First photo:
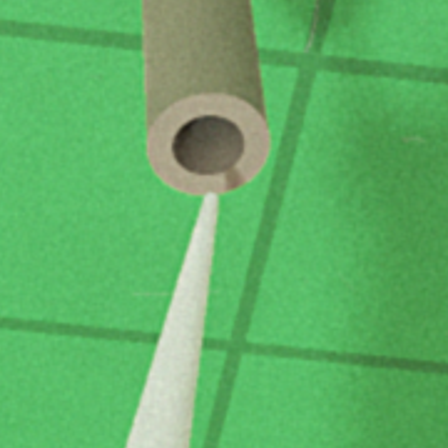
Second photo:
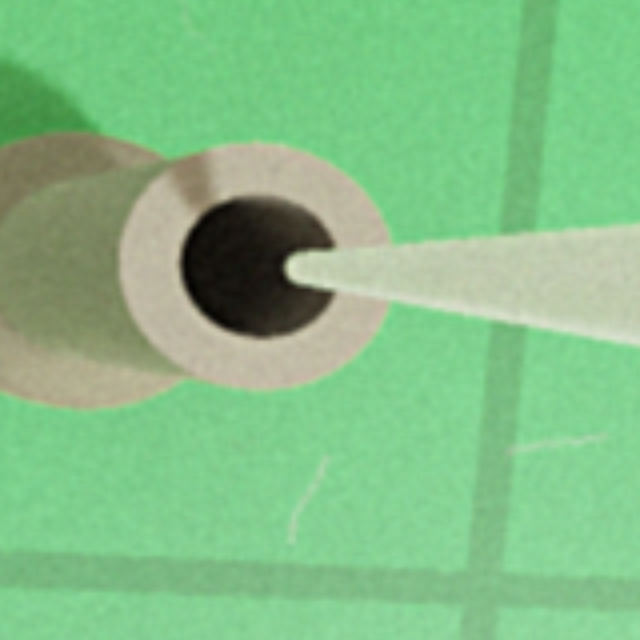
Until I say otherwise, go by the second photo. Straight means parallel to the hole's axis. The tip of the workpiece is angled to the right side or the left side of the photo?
It is angled to the left side.
